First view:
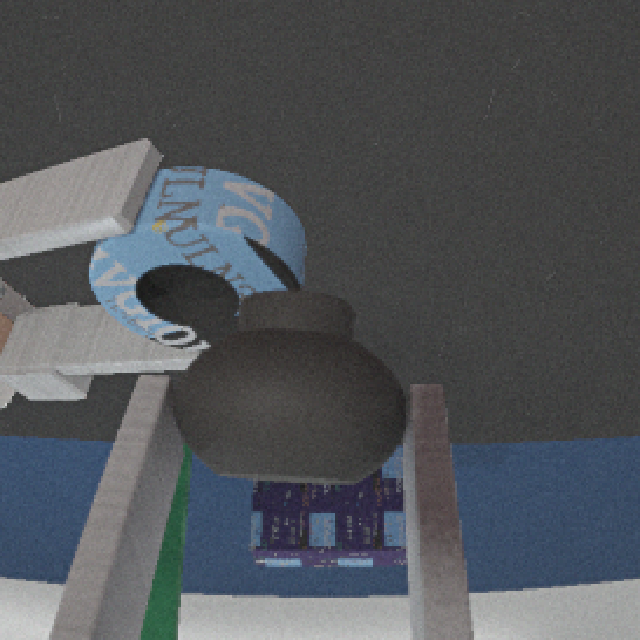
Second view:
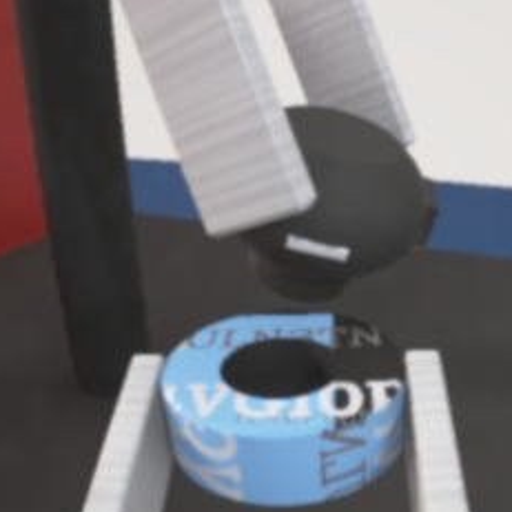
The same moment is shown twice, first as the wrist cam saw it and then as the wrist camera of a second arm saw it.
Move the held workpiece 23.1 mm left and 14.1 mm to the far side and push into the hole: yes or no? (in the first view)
No. Swing the held workpiece's tail end 2.2° left and 19.2° to the near side, pivoting on its leading end. Then make that move, and guide it straight in.
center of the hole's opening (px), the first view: (187, 297)
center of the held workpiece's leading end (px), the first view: (297, 306)
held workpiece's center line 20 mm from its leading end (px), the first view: (290, 405)
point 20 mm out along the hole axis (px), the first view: (173, 376)
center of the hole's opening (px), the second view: (280, 366)
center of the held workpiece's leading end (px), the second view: (297, 272)
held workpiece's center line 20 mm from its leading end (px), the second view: (320, 194)
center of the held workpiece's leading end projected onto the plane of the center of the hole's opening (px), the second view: (299, 305)
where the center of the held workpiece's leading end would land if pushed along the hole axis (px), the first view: (300, 273)
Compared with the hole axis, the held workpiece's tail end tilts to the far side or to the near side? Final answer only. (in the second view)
near side
